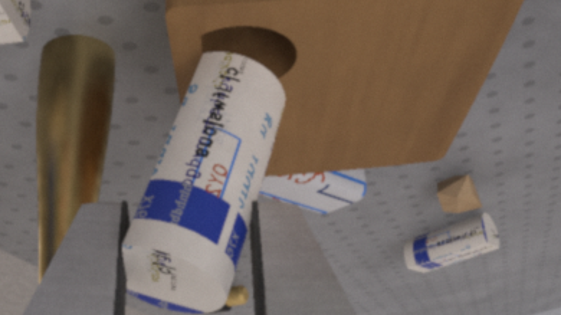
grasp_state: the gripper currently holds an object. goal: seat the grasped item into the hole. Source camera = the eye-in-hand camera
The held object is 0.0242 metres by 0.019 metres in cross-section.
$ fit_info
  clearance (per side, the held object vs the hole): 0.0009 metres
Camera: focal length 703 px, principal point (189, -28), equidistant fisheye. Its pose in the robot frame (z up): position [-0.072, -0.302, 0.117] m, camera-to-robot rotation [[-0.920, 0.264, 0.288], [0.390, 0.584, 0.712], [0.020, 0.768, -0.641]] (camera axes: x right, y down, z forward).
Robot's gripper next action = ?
Swing the object's rear end 17 degrees right and 13 degrees farther from the camera, pivoting on its tip. Twist it 4 degrees counterclockwise, as seen from its rear end. Shift the object 2 mm right and 3 mm closer to the camera. Then slide it straight in.

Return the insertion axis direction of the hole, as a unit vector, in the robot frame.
[0.00, 0.00, -1.00]

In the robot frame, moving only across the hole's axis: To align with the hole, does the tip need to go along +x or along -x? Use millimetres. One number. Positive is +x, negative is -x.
-3

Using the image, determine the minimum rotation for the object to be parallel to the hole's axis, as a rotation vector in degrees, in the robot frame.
[-17, -13, 0]
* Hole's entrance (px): (238, 59)
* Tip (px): (231, 91)
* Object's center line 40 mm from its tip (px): (175, 244)
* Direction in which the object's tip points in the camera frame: [0.30, -0.60, 0.74]
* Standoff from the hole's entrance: 6 mm
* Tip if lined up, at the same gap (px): (240, 83)
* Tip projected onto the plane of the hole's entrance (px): (230, 68)
